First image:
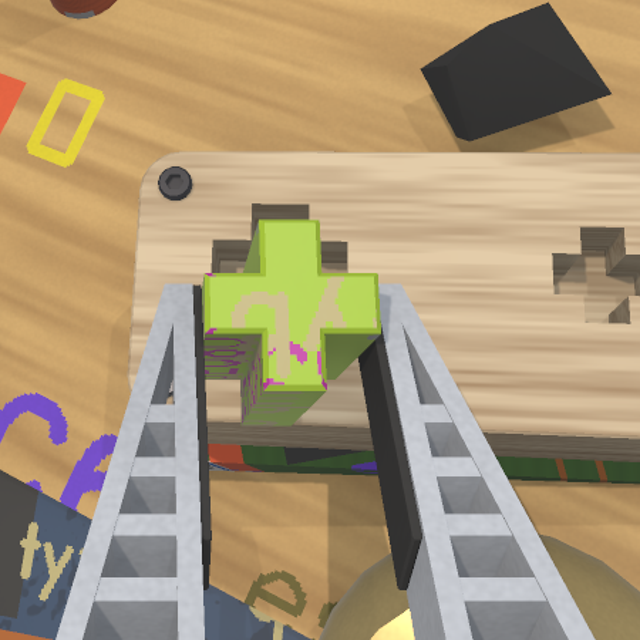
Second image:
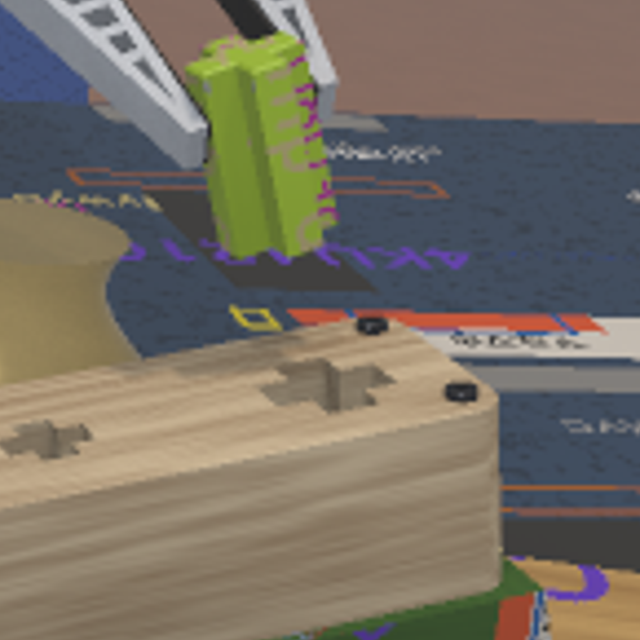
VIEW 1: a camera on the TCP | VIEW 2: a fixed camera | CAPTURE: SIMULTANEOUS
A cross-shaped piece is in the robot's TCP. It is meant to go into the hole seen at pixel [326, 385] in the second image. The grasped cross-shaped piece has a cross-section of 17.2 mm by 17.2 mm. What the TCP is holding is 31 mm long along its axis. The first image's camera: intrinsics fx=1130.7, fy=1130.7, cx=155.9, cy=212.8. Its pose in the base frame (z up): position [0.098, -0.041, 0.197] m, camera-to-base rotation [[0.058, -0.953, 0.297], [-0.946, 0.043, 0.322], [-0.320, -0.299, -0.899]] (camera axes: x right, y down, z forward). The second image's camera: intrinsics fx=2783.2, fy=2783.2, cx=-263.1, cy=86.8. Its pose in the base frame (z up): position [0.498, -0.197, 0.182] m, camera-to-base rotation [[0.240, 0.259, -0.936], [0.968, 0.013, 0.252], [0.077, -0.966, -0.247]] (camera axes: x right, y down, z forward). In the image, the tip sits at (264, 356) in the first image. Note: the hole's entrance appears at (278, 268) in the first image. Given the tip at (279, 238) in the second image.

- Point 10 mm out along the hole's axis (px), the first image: (275, 249)
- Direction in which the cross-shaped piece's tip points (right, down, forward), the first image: [0.00, 0.29, 0.96]
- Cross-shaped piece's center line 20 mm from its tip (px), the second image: (256, 118)
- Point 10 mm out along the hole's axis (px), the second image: (323, 323)
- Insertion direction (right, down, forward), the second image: [0.10, 0.95, 0.29]
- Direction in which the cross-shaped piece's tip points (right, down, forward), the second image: [0.24, 0.92, 0.31]
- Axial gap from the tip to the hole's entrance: 18.1 mm
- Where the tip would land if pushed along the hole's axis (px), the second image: (284, 347)
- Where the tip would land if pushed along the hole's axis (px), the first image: (271, 379)

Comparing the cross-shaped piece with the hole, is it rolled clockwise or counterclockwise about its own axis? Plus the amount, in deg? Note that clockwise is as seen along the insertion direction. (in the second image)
3.3° counterclockwise

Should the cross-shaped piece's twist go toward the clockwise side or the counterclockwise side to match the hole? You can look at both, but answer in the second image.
clockwise

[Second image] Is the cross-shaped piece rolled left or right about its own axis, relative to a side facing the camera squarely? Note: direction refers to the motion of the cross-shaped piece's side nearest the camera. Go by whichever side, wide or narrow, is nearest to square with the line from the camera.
Right

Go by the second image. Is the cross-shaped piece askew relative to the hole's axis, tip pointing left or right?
Right

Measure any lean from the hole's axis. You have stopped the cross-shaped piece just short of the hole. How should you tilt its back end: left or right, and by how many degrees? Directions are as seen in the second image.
Right, 7.8°

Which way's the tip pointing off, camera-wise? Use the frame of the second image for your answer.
Away from the camera.

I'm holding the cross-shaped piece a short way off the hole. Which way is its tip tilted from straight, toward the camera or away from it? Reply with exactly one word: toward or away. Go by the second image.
away

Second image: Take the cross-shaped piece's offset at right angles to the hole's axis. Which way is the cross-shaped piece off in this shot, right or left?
It's off to the left.

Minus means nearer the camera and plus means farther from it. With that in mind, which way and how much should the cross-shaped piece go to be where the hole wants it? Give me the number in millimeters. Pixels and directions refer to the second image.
-14.9 mm

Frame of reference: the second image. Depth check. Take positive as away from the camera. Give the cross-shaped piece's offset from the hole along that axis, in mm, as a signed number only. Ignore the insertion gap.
+14.9
